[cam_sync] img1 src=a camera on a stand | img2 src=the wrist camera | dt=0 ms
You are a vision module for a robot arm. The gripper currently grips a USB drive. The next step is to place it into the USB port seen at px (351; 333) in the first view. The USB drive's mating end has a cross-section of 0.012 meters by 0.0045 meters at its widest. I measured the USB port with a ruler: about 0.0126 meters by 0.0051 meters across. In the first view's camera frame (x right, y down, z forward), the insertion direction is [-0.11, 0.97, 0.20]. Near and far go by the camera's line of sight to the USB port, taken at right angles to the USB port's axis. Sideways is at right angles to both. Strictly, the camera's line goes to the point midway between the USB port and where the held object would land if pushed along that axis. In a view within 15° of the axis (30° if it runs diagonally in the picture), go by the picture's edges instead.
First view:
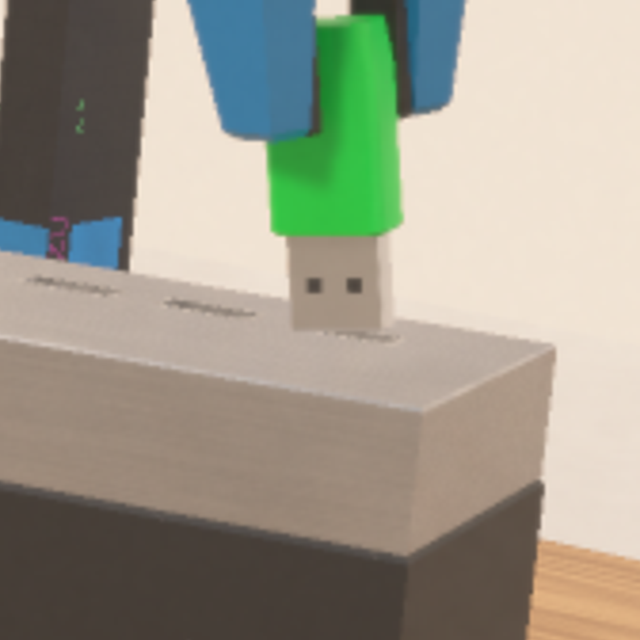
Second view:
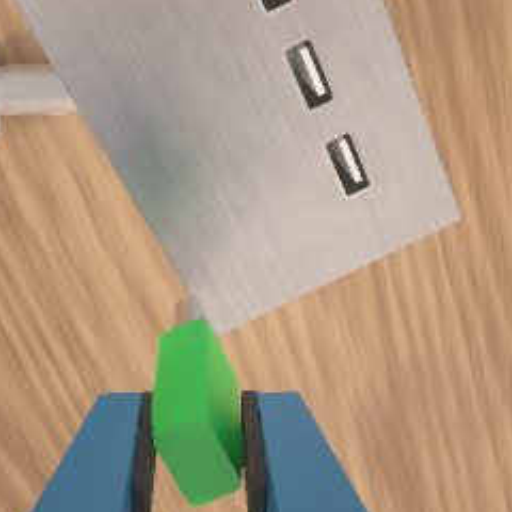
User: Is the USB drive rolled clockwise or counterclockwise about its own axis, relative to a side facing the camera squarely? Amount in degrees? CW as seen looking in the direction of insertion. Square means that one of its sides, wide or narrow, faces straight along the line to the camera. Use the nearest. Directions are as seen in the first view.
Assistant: Clockwise, 20.9°
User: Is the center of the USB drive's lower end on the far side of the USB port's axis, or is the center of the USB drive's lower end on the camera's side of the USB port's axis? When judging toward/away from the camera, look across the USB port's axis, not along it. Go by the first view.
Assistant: Camera's side
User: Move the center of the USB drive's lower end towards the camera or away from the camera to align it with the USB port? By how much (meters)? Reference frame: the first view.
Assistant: Away, 0.041 m
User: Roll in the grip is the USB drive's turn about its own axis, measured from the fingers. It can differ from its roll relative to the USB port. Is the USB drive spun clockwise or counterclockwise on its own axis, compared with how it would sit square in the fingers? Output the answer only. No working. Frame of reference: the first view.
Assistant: Counterclockwise
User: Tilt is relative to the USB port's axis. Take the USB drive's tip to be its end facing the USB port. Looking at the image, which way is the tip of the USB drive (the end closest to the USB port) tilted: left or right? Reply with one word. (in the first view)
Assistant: right
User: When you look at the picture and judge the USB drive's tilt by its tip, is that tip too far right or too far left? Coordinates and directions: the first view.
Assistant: The tip is too far right.
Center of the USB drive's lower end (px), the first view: (343, 327)
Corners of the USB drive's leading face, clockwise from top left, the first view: (291, 330), (304, 323), (395, 324), (383, 331)
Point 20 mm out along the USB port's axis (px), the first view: (367, 185)
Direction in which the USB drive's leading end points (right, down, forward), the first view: [0.05, 0.98, 0.21]
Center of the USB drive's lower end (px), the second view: (198, 323)
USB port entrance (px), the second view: (348, 165)
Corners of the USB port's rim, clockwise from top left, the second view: (324, 144), (348, 132), (370, 185), (347, 196)
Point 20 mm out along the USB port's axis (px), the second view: (386, 212)
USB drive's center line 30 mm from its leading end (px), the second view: (198, 426)
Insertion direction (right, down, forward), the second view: [-0.14, -0.37, 0.92]
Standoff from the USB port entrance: 0.008 m
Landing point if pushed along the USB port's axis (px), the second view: (193, 298)
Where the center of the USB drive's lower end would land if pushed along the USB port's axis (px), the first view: (336, 392)
